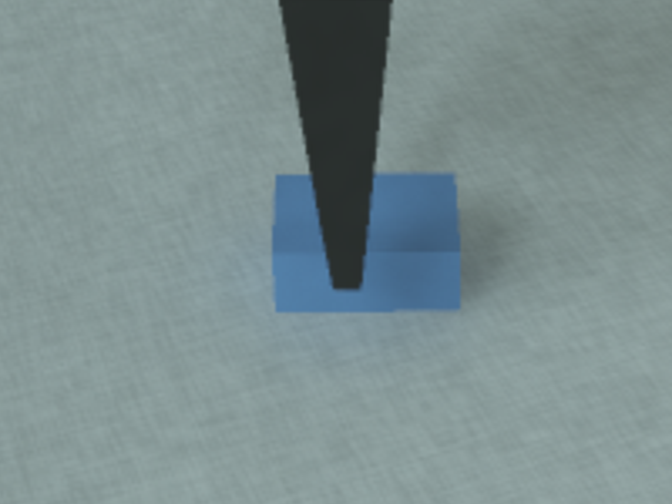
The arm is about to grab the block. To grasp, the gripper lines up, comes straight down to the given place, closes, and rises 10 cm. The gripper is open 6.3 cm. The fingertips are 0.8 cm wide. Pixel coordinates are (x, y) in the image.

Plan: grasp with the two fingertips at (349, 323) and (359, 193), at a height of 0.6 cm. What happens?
It's held firmly, and lifts cleanly.
